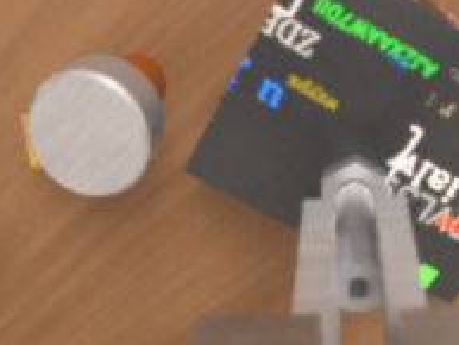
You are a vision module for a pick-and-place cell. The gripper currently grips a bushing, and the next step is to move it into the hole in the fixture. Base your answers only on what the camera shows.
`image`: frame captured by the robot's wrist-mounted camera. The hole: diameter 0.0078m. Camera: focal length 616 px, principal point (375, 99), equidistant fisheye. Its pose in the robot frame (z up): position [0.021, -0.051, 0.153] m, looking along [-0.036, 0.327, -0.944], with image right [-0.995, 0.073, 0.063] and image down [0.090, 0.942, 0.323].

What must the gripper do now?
It's lined up and straight, so guide it straight in.
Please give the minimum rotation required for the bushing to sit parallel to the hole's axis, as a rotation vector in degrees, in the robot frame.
[0, -1, 0]
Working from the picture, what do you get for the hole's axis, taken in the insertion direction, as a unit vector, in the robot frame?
[0.00, 0.00, -1.00]
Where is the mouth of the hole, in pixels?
(354, 195)
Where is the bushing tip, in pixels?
(354, 197)
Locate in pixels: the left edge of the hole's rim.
(336, 196)
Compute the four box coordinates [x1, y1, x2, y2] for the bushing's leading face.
[337, 182, 372, 213]
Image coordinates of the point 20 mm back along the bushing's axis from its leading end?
(356, 248)
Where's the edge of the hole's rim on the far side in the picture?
(355, 211)
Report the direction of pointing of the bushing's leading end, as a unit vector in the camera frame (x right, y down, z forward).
[-0.05, -0.32, 0.94]
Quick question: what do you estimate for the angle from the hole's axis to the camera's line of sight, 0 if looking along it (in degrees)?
27.8
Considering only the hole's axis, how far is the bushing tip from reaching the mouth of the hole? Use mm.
1 mm
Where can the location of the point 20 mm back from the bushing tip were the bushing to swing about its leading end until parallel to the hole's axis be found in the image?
(358, 248)
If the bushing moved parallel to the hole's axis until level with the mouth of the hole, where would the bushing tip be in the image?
(354, 195)
